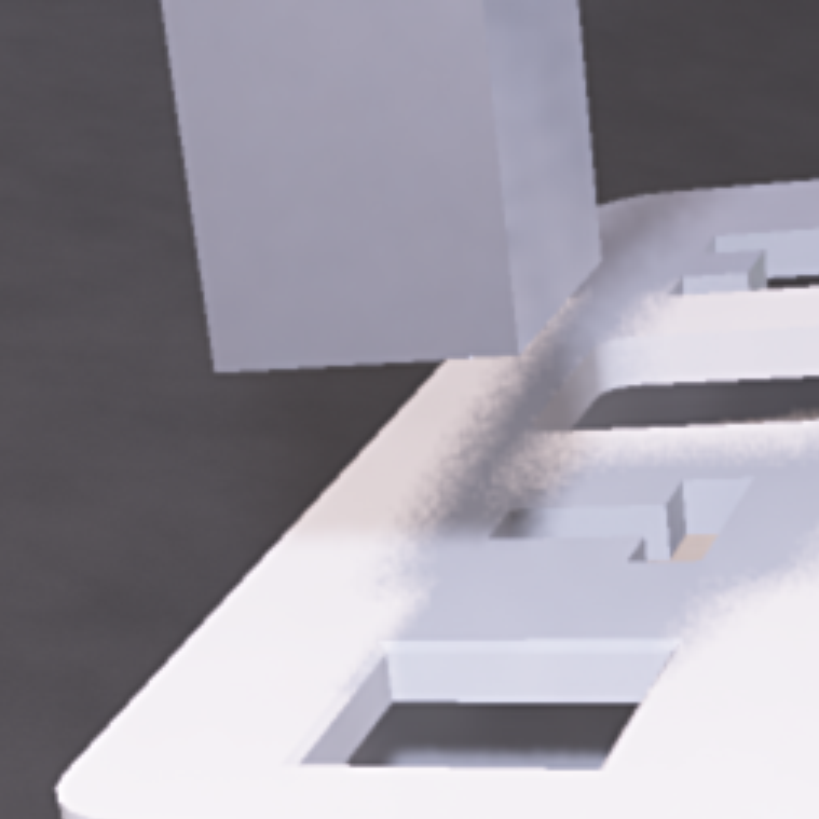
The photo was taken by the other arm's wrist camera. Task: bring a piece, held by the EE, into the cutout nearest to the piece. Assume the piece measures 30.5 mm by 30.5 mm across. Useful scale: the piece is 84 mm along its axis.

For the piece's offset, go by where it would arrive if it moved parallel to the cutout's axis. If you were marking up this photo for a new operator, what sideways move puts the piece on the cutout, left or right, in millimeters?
Right, 2.9 mm

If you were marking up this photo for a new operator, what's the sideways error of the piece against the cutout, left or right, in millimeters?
Left, 2.9 mm
